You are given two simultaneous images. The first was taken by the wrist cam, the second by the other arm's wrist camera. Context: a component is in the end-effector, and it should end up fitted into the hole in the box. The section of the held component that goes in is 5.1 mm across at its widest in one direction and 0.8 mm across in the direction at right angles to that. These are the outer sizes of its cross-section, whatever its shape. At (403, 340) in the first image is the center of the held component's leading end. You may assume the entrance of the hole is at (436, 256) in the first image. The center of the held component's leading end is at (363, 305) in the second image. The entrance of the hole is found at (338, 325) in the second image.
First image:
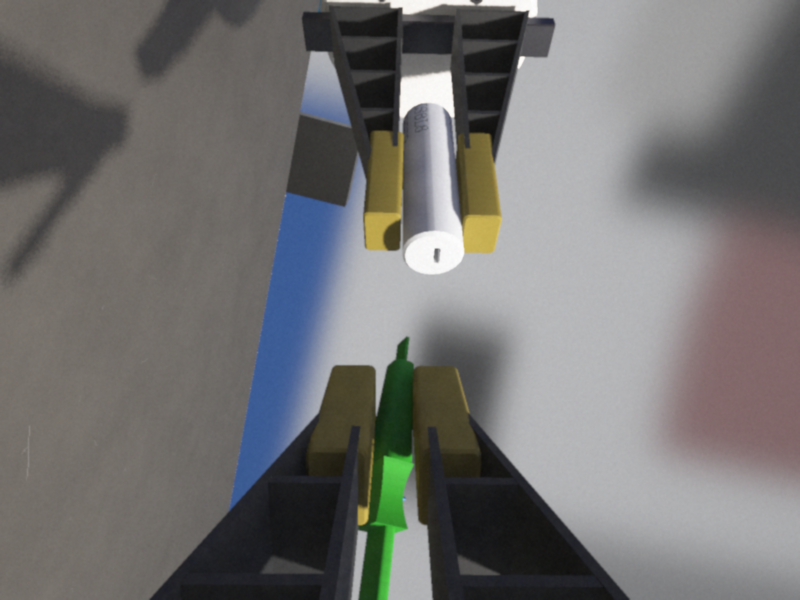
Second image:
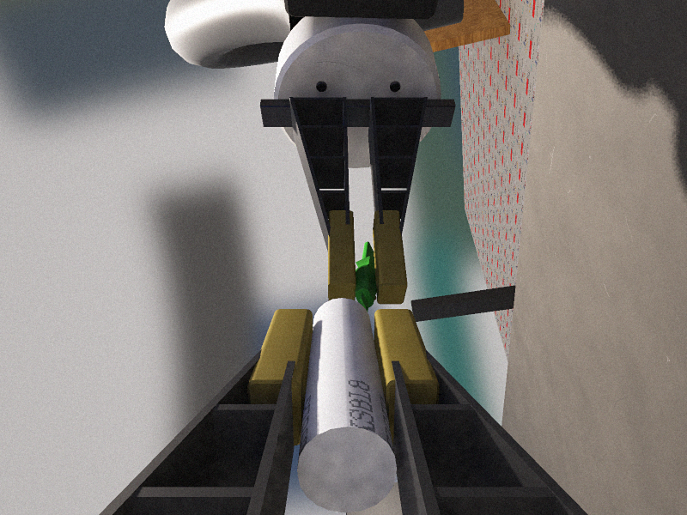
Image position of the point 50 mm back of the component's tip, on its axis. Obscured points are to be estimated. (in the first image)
(374, 583)

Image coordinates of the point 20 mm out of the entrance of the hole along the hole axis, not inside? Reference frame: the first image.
(439, 322)

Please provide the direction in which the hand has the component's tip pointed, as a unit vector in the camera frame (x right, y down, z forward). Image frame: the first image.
[0.11, -0.81, 0.57]

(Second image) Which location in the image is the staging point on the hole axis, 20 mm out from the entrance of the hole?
(338, 298)

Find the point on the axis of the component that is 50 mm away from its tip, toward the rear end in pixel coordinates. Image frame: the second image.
(368, 263)

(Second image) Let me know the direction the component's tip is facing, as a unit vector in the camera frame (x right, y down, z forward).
[-0.08, 0.26, -0.96]

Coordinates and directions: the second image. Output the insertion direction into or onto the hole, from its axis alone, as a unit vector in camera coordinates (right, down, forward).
[0.02, 0.28, -0.96]

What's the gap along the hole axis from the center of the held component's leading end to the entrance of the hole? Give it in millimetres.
23 mm

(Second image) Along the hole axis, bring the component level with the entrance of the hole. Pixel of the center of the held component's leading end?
(368, 337)

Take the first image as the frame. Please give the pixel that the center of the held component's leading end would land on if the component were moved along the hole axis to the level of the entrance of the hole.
(403, 265)

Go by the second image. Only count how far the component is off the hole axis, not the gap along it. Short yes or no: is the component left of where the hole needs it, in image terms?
No

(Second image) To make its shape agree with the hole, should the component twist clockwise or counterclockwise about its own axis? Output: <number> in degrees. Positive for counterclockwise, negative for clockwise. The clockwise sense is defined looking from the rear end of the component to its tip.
26

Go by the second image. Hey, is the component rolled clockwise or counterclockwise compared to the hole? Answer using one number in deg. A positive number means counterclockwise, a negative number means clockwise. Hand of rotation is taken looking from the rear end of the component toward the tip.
-26

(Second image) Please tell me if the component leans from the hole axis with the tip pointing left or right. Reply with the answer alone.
Left

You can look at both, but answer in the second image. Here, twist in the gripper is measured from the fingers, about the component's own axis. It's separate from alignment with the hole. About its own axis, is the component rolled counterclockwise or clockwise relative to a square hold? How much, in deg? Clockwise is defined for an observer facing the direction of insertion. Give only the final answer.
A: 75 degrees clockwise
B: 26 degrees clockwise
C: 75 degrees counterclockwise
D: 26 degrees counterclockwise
B

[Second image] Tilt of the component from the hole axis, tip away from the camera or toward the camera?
Toward

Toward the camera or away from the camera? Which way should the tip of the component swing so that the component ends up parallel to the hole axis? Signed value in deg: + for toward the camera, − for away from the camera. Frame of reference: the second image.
-2

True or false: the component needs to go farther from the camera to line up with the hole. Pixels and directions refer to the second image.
False
